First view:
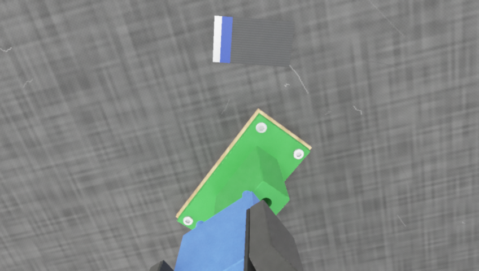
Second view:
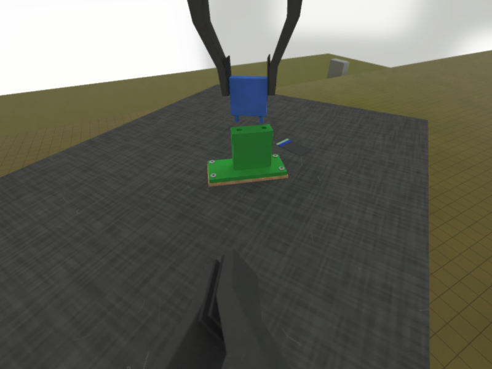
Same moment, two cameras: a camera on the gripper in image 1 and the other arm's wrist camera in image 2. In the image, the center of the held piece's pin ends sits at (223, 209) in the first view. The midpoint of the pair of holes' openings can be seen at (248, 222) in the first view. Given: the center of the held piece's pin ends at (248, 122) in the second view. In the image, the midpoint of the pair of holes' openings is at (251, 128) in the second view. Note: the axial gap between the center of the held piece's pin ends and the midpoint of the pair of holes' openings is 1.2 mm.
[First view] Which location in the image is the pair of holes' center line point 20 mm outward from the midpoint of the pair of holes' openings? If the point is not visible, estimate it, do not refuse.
(250, 249)
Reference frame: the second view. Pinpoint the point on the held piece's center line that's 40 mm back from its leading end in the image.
(248, 85)
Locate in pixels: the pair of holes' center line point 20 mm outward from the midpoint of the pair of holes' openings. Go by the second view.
(251, 111)
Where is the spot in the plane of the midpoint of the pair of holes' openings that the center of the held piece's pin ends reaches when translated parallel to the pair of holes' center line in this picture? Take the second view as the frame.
(248, 123)
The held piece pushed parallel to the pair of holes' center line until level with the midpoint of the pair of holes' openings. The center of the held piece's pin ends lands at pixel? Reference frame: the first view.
(223, 207)
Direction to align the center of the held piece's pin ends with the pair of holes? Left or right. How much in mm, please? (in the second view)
right, 3 mm
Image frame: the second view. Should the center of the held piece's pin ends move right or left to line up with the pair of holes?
right
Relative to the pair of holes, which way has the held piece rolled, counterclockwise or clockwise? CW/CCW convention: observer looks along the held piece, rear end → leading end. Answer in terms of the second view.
clockwise
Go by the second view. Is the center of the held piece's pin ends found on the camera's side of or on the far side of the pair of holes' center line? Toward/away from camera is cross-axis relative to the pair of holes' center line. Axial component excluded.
far side
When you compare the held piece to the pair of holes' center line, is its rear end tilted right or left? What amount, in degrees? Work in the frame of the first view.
0.0°
